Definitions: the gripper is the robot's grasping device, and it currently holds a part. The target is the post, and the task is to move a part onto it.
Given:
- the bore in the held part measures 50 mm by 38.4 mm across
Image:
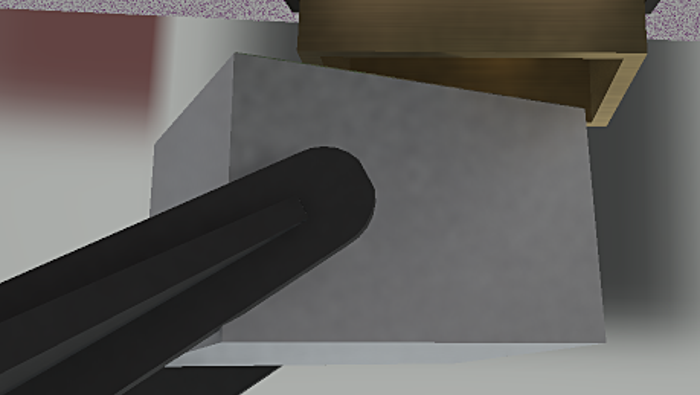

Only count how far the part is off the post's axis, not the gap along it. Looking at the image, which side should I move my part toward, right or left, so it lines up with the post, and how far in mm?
Right, 16.6 mm
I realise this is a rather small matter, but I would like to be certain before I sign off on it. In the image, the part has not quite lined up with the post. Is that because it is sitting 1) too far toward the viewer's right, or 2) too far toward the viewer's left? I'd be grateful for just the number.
2
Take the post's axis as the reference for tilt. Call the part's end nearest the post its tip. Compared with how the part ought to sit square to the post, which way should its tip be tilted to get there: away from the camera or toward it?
Toward it
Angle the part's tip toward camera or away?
toward
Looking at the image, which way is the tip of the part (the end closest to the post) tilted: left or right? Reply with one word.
left
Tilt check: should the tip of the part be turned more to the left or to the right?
right
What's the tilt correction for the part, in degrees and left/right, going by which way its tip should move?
3° right
